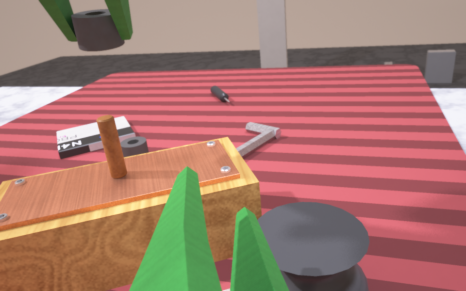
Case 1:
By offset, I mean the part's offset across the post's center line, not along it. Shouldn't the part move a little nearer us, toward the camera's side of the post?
Yes
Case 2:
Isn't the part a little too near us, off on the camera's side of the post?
No
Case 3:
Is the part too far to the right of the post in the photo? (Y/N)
Y
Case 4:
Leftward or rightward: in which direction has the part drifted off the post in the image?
Rightward
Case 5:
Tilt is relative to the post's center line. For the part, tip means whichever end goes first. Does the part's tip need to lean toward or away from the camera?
It needs to lean toward the camera.
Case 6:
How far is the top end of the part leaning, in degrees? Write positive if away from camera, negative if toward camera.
-6°
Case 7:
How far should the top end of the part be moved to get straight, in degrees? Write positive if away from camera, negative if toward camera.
+6°
